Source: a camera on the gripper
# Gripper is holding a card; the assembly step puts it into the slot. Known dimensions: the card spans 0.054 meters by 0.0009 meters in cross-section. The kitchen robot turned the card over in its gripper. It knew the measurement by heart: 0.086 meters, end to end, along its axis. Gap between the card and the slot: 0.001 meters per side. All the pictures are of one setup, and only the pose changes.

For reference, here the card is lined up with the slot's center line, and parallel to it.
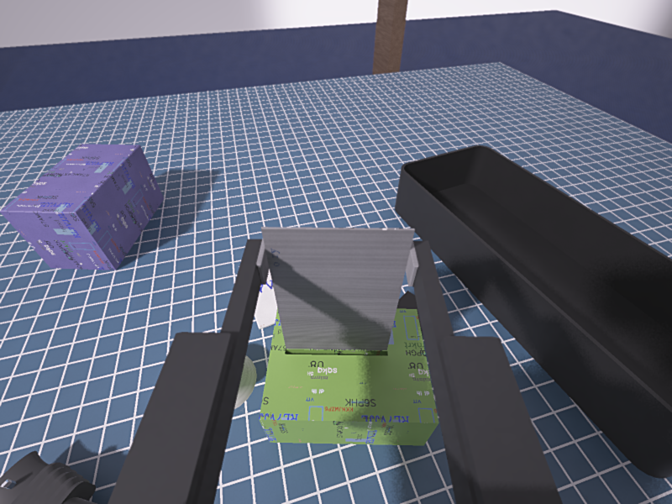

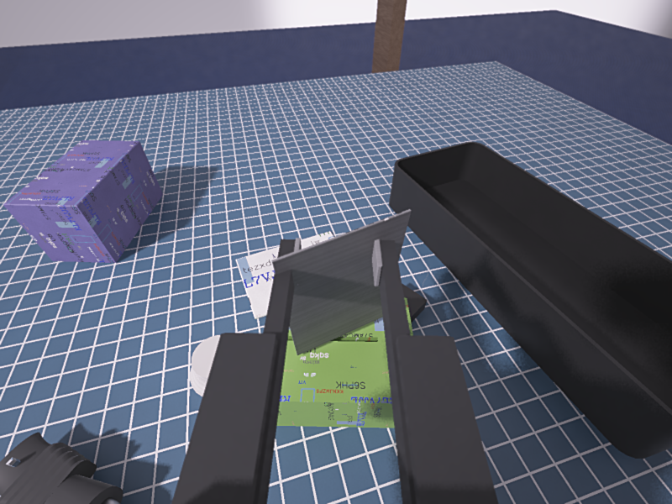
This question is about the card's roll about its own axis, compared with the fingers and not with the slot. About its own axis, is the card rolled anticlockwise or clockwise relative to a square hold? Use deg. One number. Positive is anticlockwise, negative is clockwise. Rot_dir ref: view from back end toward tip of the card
+26.1
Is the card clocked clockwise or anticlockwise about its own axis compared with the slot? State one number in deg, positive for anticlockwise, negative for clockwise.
+26.1
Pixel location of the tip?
(342, 334)
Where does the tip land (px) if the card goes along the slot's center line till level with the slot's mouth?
(342, 338)
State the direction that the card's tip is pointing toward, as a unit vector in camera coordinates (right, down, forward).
[0.02, 0.62, 0.79]

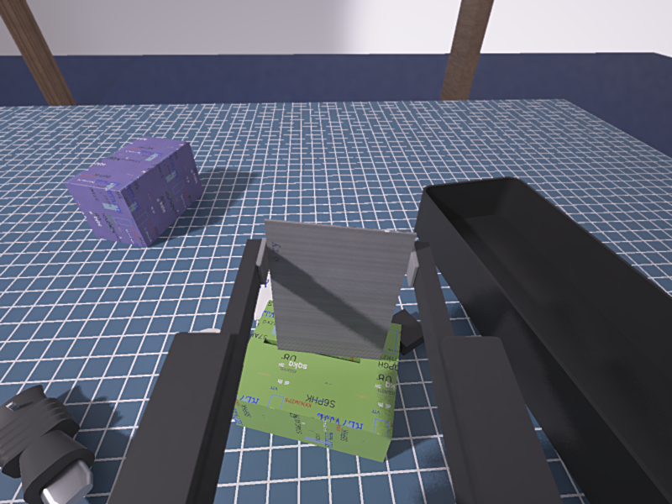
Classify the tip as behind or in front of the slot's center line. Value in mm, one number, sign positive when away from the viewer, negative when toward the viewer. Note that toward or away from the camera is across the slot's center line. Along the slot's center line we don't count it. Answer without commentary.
-8.0
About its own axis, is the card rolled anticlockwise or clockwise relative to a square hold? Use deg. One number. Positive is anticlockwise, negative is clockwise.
-3.5
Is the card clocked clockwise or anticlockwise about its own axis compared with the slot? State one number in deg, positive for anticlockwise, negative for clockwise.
+8.2
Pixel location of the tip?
(328, 354)
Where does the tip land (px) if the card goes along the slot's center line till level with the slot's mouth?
(328, 362)
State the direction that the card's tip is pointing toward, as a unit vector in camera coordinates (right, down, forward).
[-0.05, 0.74, 0.67]

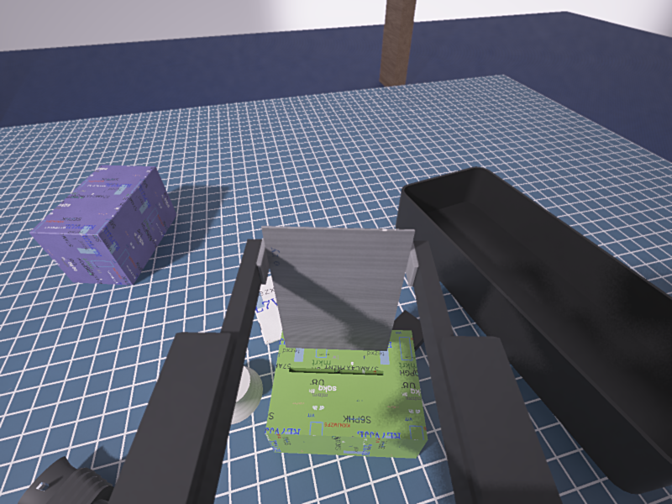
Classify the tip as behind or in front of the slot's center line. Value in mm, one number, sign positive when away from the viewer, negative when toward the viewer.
0.0
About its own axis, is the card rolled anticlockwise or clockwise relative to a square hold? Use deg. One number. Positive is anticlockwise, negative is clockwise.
-1.1
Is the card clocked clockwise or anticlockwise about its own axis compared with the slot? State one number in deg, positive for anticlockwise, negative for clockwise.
0.0
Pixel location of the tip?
(336, 348)
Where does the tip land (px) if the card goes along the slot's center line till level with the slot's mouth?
(336, 371)
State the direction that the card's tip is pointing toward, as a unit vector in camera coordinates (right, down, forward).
[0.00, 0.71, 0.71]

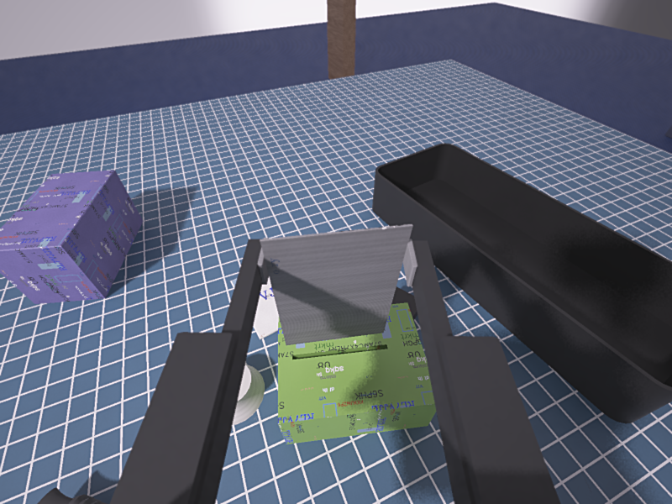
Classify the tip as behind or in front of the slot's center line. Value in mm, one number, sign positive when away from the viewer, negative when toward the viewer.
-0.3
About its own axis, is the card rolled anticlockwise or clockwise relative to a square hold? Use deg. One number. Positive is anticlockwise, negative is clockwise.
+9.0
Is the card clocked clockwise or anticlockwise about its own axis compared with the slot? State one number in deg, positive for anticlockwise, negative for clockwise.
+1.5
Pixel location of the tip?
(335, 338)
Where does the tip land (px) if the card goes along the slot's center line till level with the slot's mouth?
(335, 352)
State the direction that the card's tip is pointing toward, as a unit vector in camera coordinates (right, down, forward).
[0.00, 0.64, 0.77]

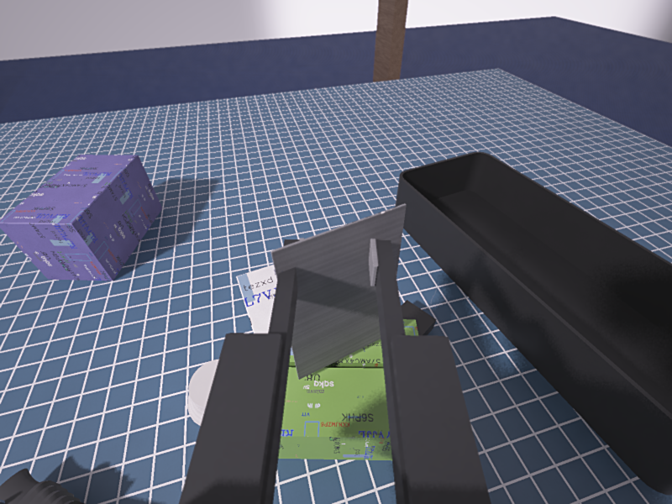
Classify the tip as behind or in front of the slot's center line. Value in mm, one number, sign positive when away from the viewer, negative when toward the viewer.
+2.5
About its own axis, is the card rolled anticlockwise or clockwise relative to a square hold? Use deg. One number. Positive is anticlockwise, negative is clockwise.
+28.6
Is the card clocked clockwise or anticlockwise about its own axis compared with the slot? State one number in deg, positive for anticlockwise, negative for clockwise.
+28.7
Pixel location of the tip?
(345, 355)
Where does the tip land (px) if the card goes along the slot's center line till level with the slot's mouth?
(345, 360)
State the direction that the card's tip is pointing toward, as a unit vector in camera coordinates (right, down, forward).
[0.04, 0.75, 0.66]

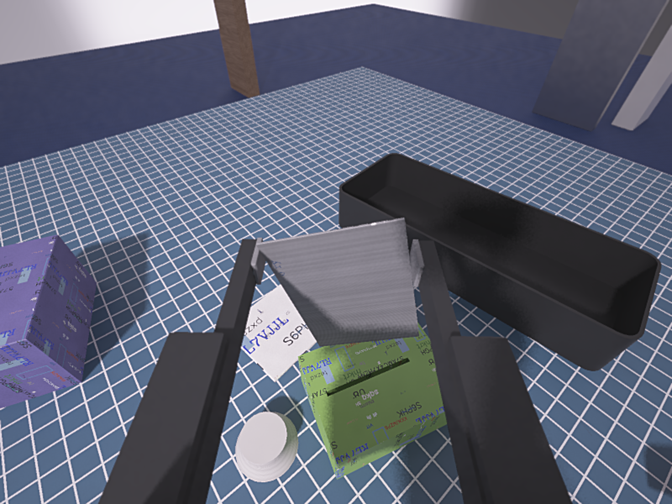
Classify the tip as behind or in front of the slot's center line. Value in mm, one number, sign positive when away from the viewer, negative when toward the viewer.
+2.5
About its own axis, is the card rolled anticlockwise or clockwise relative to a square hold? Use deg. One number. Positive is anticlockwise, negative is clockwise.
+0.4
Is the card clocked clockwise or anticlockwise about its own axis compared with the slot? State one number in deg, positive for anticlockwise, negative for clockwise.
-23.8
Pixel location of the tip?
(368, 341)
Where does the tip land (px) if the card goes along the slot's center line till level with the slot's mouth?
(363, 371)
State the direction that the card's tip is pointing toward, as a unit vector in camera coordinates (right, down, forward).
[0.25, 0.65, 0.72]

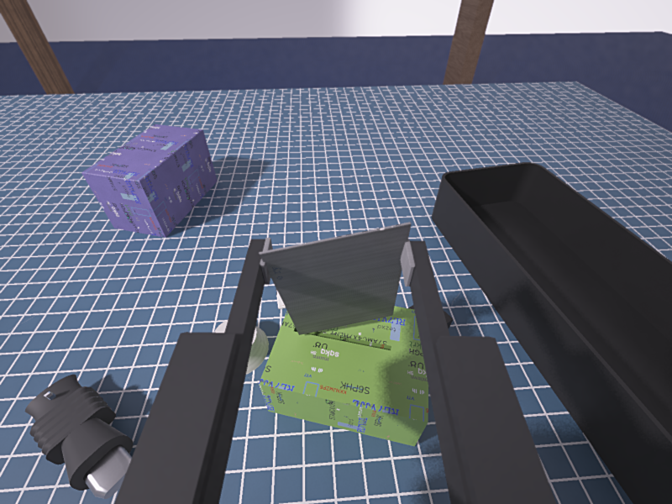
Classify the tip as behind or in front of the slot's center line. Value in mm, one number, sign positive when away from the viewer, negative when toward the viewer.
+5.5
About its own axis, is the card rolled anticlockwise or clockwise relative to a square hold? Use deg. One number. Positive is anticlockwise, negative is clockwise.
+11.8
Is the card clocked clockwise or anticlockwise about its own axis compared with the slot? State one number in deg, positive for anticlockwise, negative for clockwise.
+22.8
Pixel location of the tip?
(346, 324)
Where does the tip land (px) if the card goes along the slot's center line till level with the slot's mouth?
(345, 330)
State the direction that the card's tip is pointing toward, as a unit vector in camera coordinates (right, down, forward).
[0.08, 0.55, 0.83]
